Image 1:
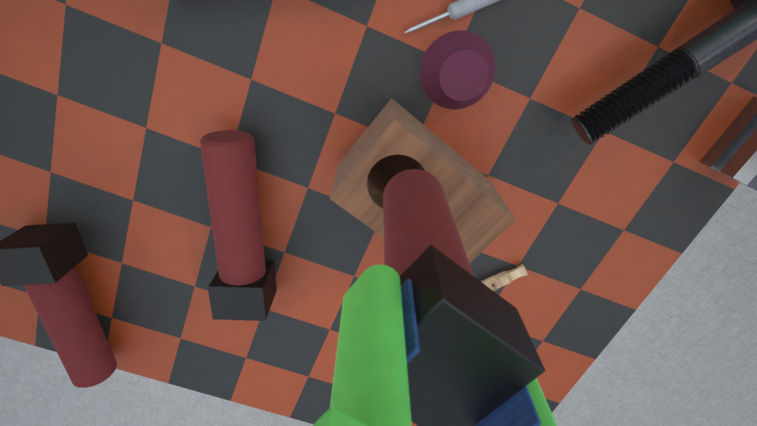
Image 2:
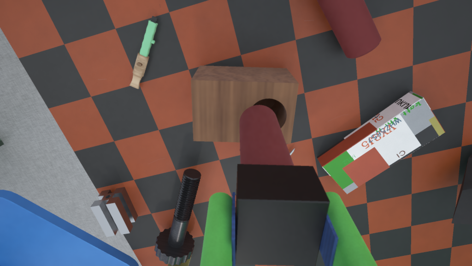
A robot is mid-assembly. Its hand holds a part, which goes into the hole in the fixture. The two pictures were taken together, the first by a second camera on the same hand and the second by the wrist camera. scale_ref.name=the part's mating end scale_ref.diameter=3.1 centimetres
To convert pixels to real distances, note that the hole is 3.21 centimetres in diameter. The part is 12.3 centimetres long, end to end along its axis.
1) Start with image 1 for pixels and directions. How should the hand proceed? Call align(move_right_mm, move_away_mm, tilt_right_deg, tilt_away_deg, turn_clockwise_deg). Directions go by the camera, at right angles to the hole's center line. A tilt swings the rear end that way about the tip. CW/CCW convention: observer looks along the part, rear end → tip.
align(-7.1, -5.1, 0, 0, 0)
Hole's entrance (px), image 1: [397, 183]
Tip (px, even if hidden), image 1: [412, 196]
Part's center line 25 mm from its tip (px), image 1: [416, 217]
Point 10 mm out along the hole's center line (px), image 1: [398, 191]
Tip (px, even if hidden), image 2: [258, 122]
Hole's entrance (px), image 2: [267, 116]
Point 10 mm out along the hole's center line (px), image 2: [268, 121]
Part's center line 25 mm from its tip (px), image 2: [260, 134]
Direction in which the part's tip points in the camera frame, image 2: [0.01, -0.43, 0.90]
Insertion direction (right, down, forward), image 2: [0.00, -0.43, 0.90]
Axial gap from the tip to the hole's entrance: 7.7 mm
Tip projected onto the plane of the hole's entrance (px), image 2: [257, 118]
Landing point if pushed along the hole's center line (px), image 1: [411, 190]
